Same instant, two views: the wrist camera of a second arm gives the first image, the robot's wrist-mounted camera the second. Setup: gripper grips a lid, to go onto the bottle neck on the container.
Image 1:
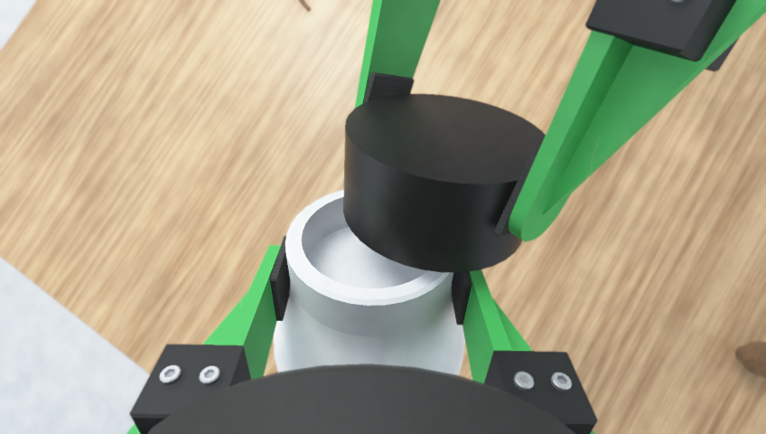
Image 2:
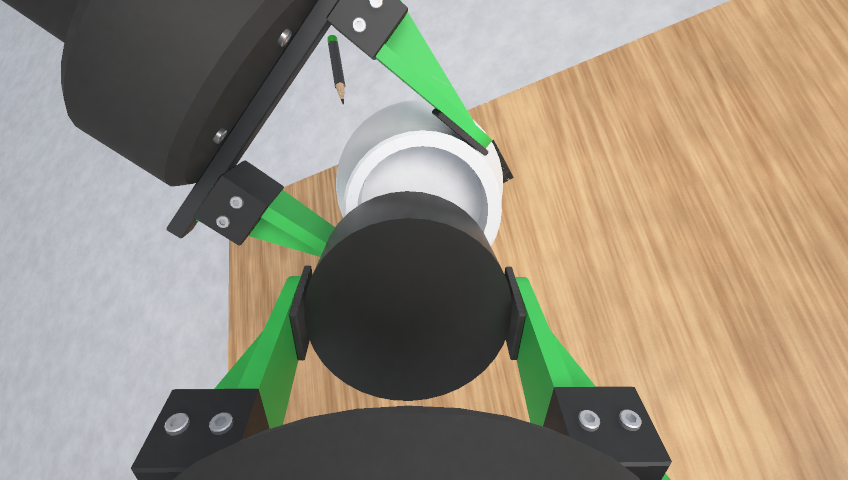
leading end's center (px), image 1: (433, 210)
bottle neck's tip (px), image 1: (372, 234)
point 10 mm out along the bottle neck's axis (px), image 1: (373, 208)
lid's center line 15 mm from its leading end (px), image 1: (440, 169)
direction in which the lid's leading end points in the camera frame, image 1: [-0.08, 0.81, 0.58]
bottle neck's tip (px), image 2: (422, 212)
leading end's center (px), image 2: (408, 274)
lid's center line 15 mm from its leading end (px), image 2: (408, 295)
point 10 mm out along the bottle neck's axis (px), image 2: (423, 220)
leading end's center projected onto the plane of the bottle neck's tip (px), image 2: (408, 270)
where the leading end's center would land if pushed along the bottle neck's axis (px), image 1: (431, 218)
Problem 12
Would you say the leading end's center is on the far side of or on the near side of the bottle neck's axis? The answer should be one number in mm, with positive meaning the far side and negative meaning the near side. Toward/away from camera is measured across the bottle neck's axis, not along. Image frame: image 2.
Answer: +20.3
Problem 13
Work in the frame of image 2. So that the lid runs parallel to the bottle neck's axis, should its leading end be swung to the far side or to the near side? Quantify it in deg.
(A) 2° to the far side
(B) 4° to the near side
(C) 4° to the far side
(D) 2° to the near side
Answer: C
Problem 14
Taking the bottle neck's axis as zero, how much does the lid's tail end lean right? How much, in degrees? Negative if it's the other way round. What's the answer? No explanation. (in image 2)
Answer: +1
